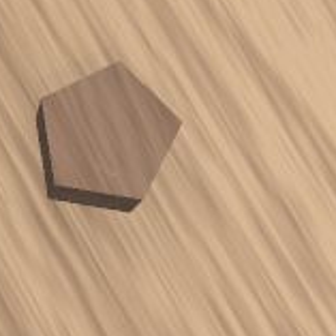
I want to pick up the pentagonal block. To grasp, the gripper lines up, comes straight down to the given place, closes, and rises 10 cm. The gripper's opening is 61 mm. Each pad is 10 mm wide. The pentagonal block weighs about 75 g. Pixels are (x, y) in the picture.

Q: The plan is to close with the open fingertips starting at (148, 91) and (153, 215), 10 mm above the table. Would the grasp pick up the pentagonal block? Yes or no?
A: No
